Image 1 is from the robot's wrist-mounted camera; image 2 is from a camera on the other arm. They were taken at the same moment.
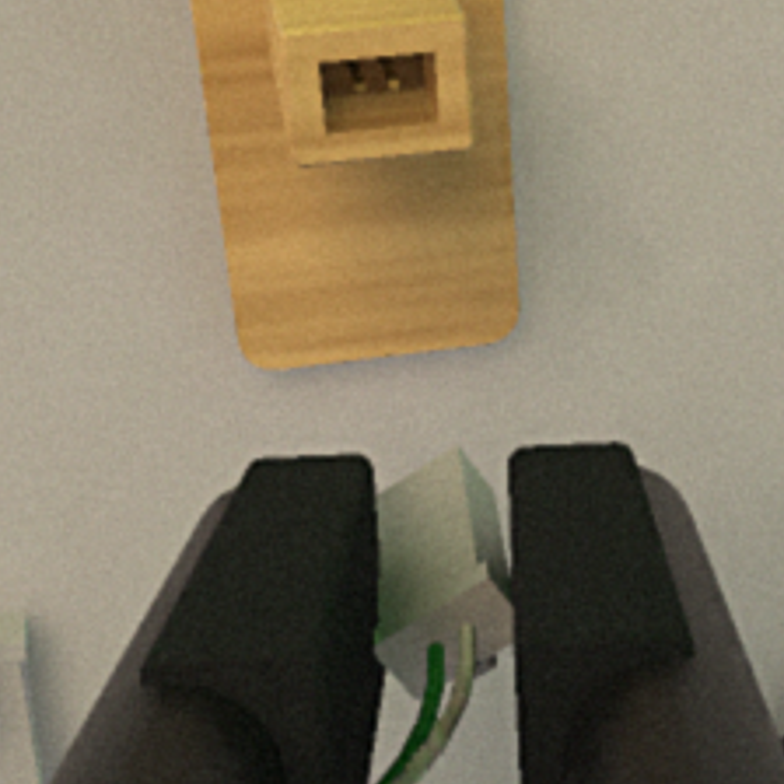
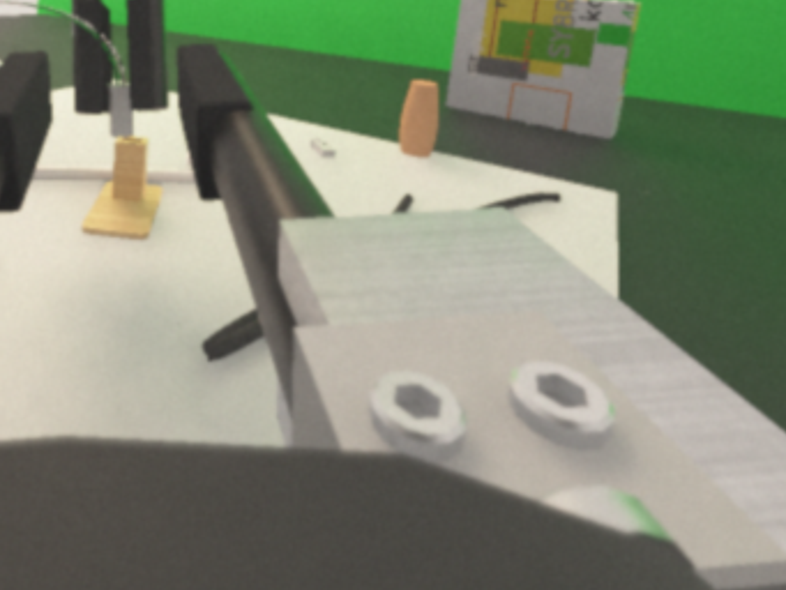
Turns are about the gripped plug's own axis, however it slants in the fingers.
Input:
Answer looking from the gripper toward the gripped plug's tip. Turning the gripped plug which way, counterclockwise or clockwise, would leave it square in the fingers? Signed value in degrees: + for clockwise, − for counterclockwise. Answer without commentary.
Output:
+30.5
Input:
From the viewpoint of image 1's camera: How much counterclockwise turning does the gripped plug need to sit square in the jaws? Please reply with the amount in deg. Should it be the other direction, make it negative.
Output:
-30.5
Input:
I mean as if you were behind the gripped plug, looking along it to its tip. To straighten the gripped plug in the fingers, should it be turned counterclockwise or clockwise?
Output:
Clockwise
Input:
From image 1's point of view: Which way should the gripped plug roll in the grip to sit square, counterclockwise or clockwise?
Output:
Clockwise
